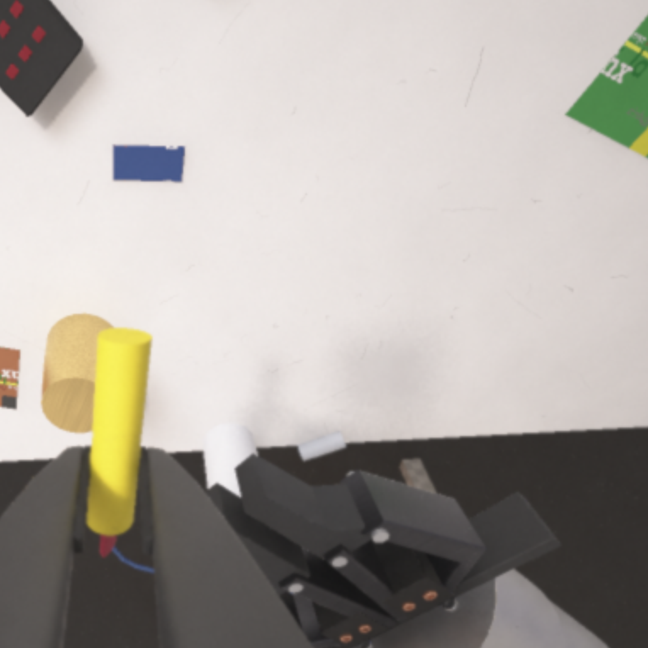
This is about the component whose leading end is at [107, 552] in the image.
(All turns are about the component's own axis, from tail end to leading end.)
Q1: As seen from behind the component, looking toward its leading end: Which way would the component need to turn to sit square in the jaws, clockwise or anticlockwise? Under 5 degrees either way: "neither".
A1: anticlockwise
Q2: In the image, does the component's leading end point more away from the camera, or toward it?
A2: away
